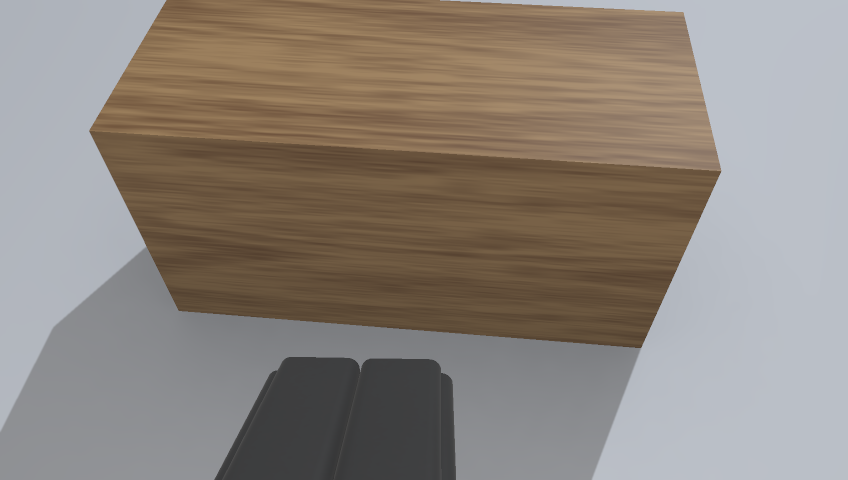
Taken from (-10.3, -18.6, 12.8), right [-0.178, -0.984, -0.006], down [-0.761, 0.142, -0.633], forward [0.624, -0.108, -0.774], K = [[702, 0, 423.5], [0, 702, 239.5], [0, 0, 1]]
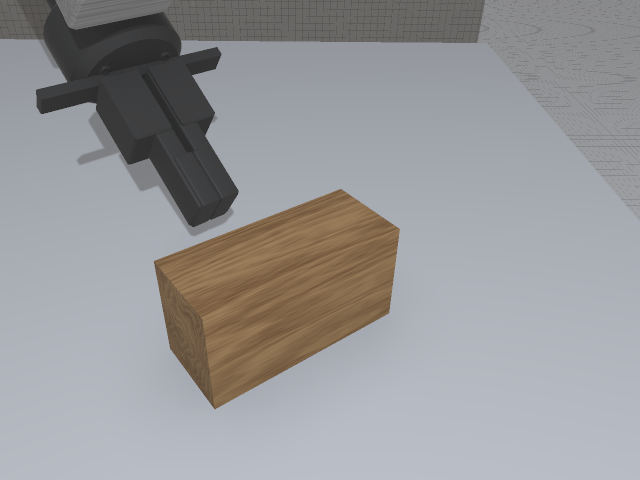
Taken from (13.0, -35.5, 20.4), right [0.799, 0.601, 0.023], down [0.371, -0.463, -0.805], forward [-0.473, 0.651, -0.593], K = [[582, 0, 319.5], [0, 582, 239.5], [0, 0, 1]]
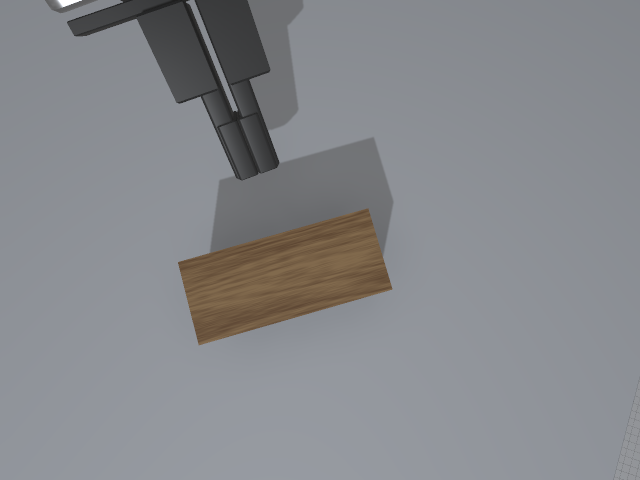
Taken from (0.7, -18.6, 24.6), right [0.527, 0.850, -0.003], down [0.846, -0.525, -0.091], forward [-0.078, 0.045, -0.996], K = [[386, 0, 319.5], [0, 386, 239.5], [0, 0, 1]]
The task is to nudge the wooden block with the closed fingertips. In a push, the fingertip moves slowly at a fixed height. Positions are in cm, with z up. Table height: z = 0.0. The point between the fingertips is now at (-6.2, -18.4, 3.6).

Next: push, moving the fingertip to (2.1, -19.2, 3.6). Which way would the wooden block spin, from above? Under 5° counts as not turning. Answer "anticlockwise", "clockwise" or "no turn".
clockwise
